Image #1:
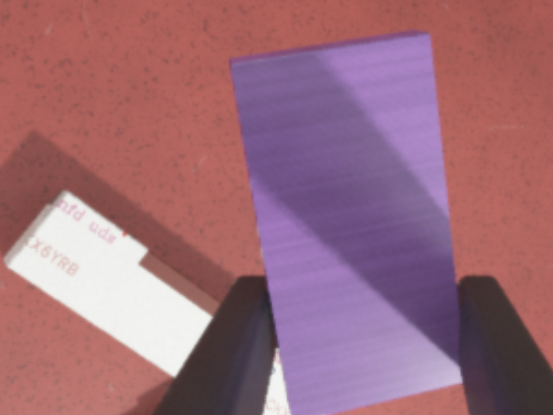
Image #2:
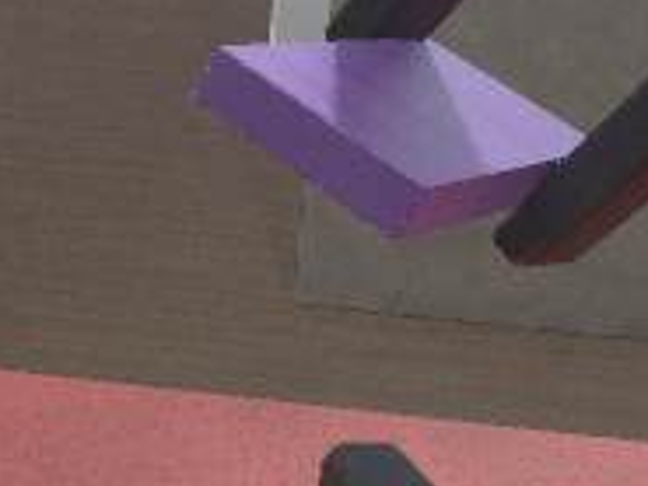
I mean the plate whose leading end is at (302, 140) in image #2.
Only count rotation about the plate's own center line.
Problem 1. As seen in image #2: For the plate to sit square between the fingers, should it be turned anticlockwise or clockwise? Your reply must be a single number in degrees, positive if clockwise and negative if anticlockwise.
13

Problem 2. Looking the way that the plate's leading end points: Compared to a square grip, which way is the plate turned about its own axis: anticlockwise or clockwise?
Clockwise

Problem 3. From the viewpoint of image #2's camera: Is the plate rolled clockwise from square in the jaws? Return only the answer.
No

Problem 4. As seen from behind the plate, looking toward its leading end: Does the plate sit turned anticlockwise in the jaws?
No
